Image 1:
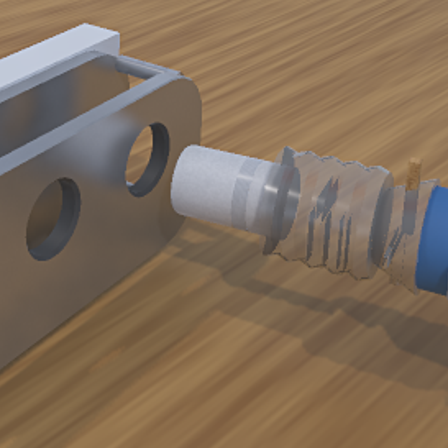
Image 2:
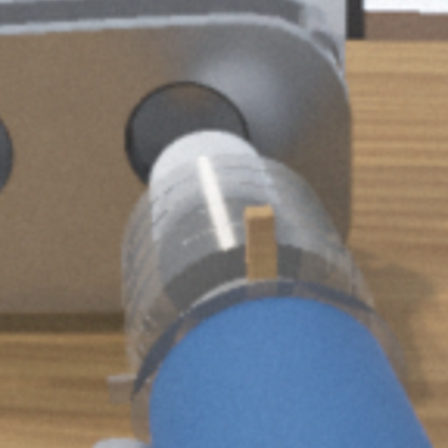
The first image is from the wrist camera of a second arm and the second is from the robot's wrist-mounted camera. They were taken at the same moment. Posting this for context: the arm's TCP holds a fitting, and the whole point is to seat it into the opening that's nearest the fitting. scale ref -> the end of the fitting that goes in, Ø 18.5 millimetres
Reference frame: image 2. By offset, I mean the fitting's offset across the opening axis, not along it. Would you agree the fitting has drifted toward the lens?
No

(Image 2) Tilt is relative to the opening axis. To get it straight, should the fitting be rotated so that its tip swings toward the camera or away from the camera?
Toward the camera

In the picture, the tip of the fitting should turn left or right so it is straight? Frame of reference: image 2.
right

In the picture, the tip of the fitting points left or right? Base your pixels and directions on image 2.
left

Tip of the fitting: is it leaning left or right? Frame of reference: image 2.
Left.

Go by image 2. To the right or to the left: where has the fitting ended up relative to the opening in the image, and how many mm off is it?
To the right, 4.8 mm

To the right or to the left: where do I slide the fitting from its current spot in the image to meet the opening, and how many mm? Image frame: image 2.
To the left, 4.8 mm
